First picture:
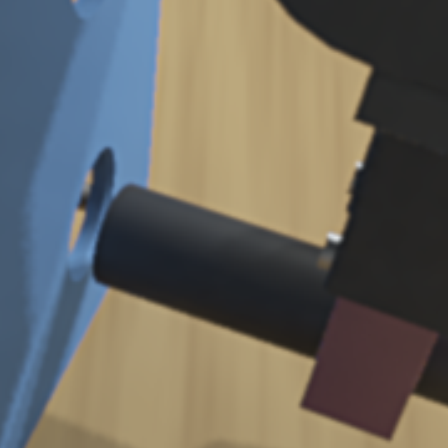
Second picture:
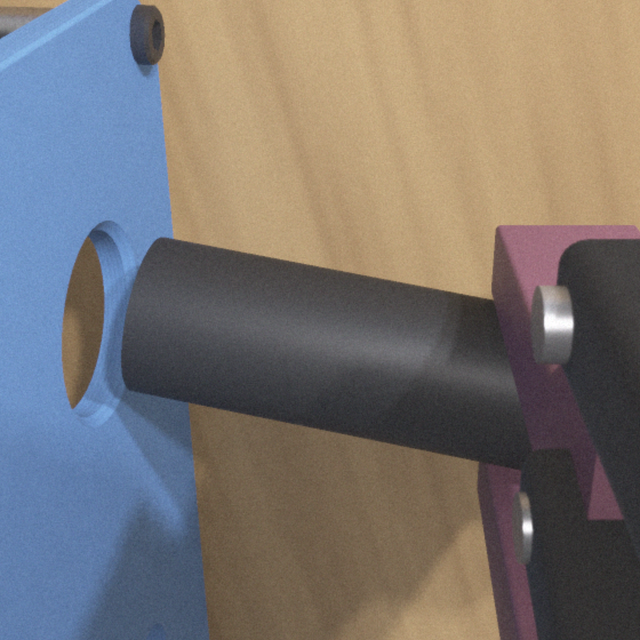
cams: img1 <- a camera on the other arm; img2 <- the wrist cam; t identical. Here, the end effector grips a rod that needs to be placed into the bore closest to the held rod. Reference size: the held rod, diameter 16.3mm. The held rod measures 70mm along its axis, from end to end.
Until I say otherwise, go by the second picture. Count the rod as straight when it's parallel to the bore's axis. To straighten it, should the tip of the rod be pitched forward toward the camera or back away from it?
The tip should be pitched back away from the camera.
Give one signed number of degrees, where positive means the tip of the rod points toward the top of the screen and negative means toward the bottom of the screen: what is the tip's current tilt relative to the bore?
7
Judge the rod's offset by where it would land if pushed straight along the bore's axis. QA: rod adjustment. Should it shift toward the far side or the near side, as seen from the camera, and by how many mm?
Near side, 2.3 mm
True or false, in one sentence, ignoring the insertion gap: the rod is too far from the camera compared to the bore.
True, it is too far from the camera.
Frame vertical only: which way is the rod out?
Toward the top
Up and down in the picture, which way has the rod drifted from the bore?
Up
